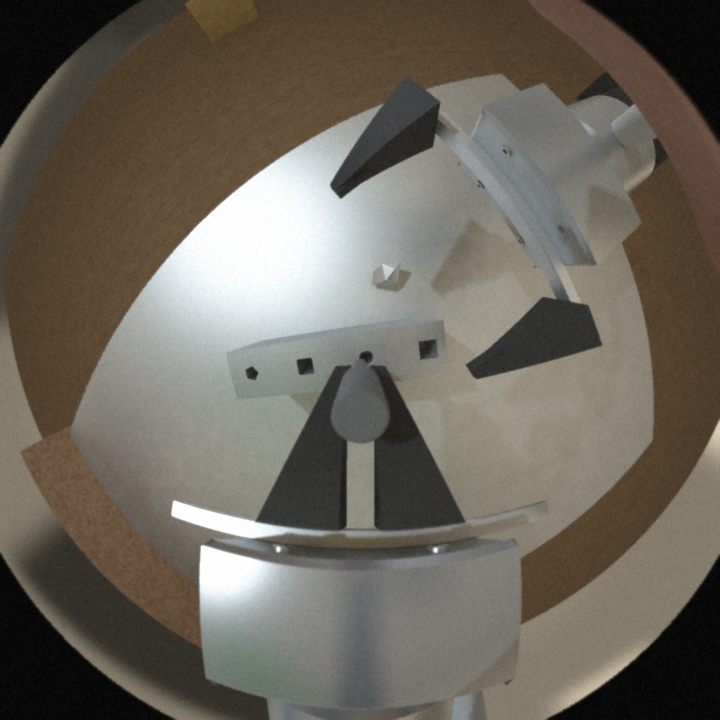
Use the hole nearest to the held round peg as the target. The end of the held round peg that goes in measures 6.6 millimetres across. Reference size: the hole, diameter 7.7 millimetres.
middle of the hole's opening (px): x=366, y=358
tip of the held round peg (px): x=360, y=365
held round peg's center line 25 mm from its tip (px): x=360, y=375
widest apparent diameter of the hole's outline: 14 px
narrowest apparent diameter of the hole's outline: 14 px
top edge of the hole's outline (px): x=366, y=351
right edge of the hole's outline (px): x=373, y=358
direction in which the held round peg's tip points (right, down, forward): [0.00, -0.09, 1.00]
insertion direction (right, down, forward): [0.04, -0.16, 0.99]
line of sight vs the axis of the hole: 11°
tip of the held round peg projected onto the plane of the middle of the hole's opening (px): x=361, y=360
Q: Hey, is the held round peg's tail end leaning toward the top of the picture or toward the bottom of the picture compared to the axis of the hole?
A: up
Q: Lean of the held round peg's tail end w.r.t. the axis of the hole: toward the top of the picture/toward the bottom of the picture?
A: up
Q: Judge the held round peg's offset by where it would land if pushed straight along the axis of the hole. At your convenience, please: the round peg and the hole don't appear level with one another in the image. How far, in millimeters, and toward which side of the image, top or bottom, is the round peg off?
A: Toward the bottom, 1.0 mm
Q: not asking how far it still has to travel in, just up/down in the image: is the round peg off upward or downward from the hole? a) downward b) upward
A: a
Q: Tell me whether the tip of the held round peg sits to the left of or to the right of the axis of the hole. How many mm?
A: 2.5 mm left
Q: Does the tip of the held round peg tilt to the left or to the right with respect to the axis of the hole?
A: left
